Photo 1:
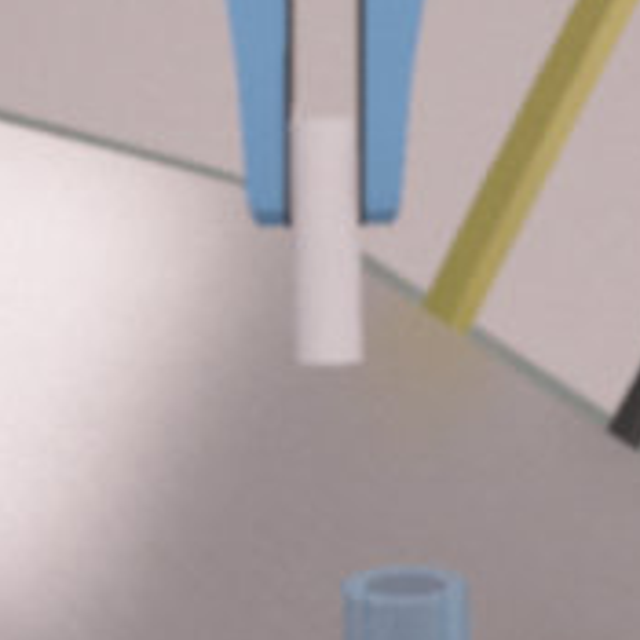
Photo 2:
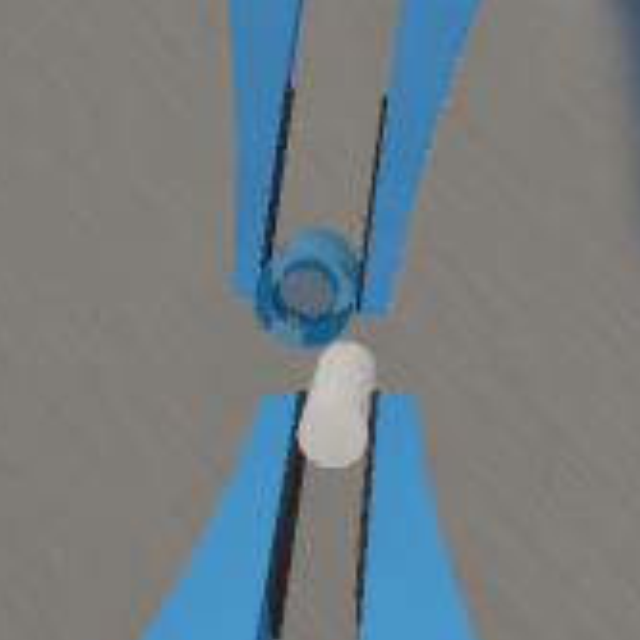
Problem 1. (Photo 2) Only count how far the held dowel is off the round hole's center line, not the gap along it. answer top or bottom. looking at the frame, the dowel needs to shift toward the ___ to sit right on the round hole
top
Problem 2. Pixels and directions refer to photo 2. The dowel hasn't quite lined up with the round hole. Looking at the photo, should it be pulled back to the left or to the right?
It should be pulled back to the left.
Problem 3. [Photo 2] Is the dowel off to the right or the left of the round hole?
It's off to the right.
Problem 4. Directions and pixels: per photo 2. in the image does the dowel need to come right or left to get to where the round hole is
left
